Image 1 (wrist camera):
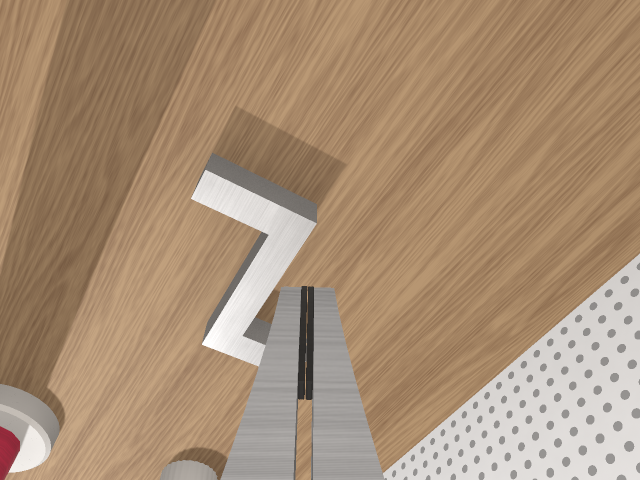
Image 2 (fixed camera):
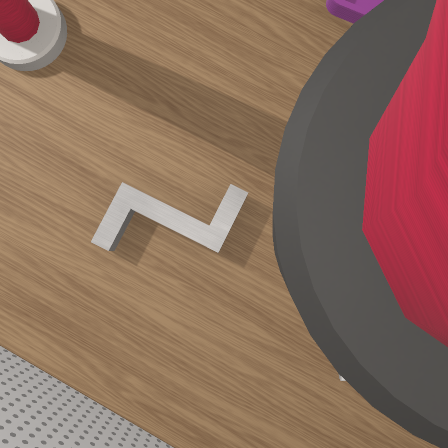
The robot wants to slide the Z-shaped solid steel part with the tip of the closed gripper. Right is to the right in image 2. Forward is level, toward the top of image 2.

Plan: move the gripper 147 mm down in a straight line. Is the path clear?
Yes
